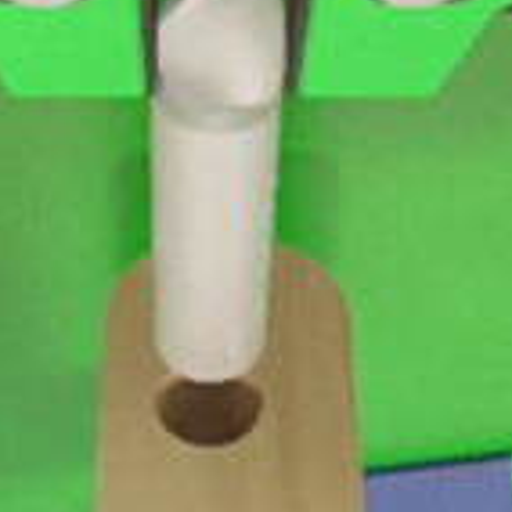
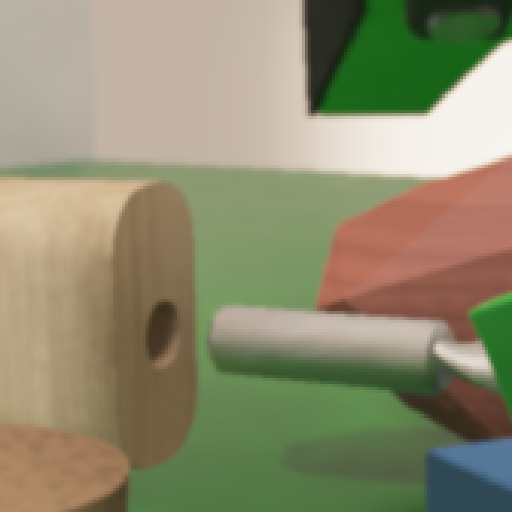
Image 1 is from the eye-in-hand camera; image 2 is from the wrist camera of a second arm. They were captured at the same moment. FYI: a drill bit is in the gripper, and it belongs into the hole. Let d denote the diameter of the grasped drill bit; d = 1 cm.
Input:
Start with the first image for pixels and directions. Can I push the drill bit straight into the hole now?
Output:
Yes. It's lined up and straight, so guide it straight in.
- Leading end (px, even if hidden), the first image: (209, 342)
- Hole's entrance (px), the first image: (209, 401)
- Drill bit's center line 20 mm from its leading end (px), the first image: (213, 200)
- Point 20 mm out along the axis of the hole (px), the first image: (210, 273)
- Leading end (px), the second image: (220, 339)
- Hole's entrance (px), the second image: (163, 333)
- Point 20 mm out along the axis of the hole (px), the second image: (283, 344)
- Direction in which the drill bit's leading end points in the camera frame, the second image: [-0.82, -0.07, 0.56]
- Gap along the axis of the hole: 9.8 mm
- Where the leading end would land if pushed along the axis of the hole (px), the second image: (163, 334)
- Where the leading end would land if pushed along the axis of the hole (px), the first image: (209, 401)
